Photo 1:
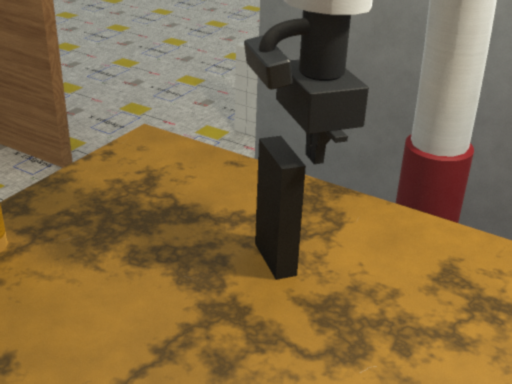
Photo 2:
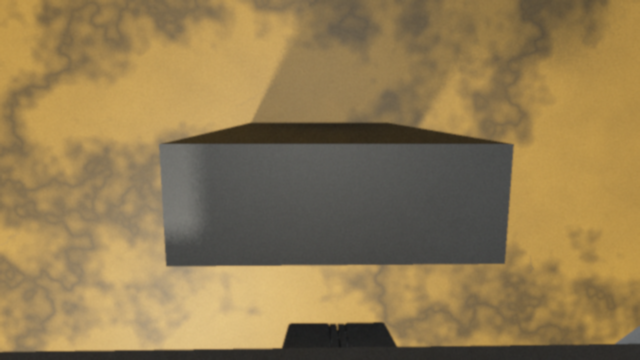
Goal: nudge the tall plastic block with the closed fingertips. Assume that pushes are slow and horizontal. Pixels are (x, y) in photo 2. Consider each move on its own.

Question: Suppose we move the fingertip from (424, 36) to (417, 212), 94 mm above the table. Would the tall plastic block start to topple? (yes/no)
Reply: yes

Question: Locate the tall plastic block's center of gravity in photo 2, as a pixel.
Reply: (324, 163)

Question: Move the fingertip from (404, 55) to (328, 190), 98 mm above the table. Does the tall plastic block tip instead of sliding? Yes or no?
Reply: Yes
